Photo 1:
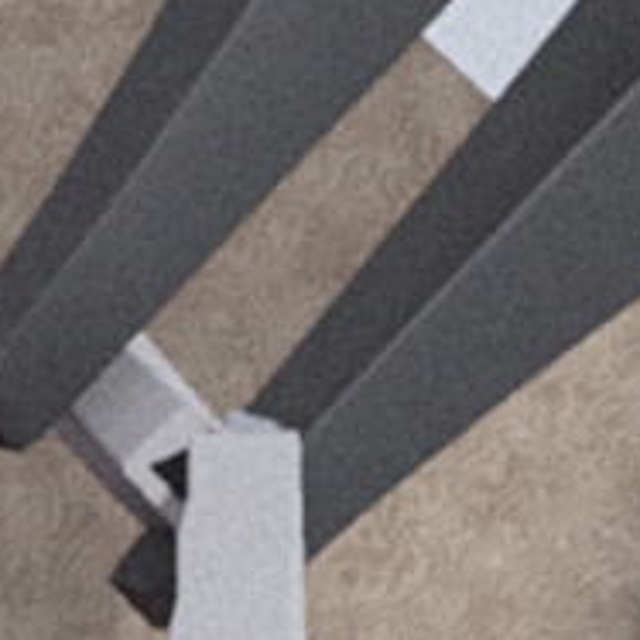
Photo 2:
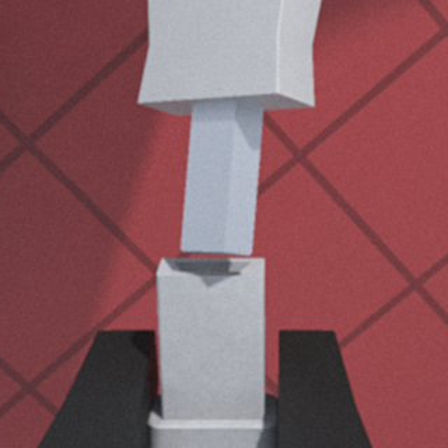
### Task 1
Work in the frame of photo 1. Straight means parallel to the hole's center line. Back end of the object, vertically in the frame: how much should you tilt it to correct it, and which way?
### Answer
10°, up

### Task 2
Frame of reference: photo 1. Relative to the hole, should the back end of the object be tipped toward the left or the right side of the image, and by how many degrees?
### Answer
Toward the right side, 19 degrees

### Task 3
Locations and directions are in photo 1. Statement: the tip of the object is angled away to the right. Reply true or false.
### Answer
true

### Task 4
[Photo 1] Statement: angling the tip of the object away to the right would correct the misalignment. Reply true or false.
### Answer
false

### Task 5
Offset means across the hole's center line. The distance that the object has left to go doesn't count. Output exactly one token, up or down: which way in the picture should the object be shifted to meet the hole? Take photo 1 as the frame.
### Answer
down

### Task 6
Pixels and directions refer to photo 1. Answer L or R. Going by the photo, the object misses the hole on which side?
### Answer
R

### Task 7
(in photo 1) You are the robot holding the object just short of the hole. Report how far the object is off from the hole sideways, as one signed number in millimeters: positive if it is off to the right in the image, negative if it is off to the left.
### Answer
+2.6 mm

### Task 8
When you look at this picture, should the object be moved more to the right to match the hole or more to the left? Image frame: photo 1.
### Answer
left

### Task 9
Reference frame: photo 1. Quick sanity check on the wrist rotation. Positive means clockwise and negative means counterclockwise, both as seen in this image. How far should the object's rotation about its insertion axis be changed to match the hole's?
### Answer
-36°
